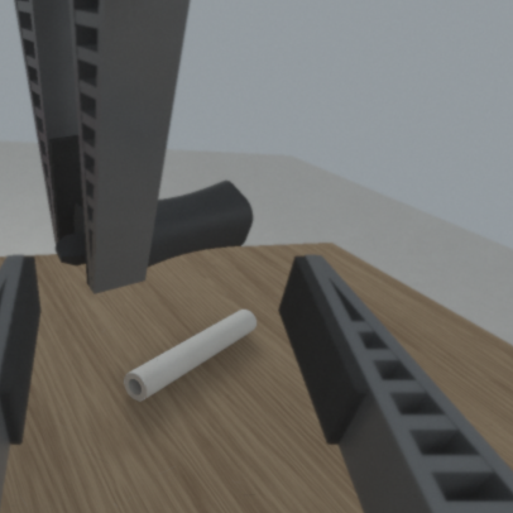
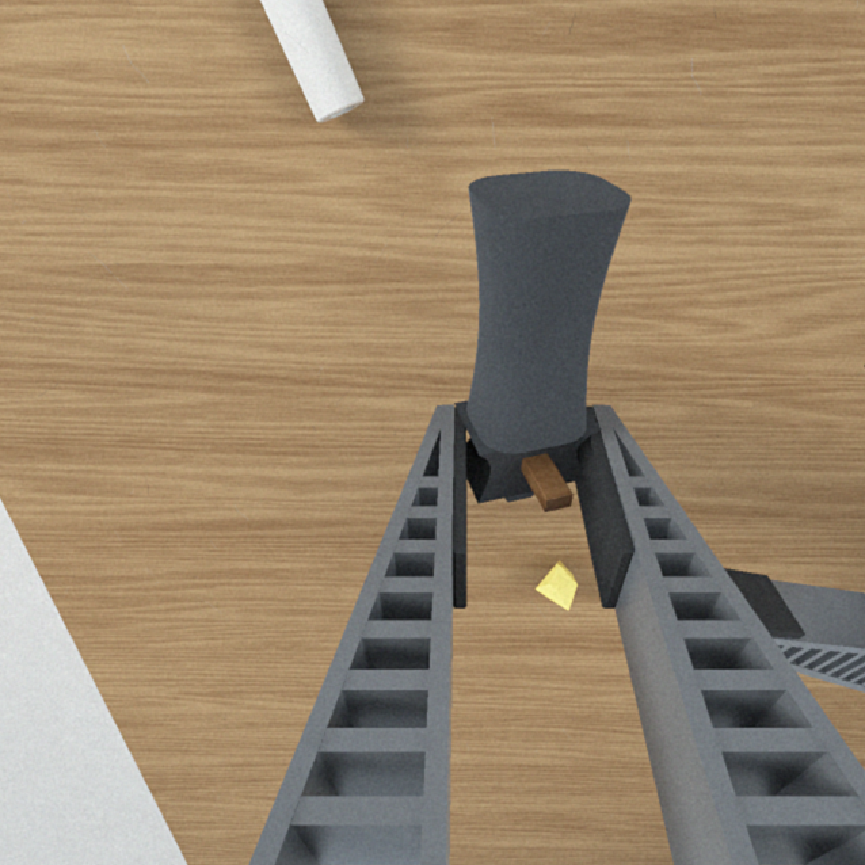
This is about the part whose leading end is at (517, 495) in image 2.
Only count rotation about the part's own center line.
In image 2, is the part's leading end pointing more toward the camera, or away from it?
away

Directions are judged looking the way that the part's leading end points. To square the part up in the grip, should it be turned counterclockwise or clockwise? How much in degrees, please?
clockwise, 17 deg

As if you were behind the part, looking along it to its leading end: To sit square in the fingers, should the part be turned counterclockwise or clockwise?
clockwise
